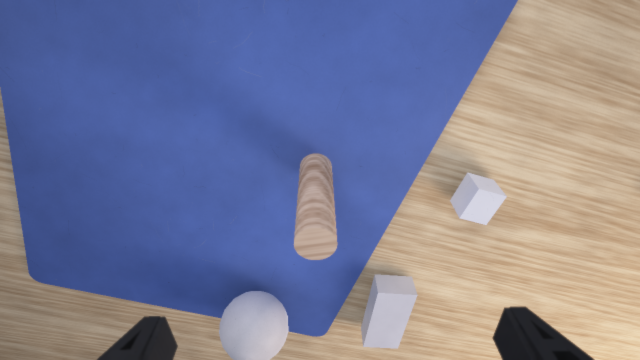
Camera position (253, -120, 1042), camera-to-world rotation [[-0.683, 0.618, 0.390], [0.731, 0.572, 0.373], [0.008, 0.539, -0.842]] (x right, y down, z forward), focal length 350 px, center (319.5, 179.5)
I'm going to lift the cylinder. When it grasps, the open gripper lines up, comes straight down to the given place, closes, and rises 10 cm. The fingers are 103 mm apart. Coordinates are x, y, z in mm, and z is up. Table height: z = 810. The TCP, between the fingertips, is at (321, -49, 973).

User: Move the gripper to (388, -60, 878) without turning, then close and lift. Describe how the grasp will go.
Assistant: A finger hits the cylinder on the way in.

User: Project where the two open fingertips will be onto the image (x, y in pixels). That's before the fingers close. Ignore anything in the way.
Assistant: (153, 231) and (322, 226)

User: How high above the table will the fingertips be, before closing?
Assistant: 68 mm
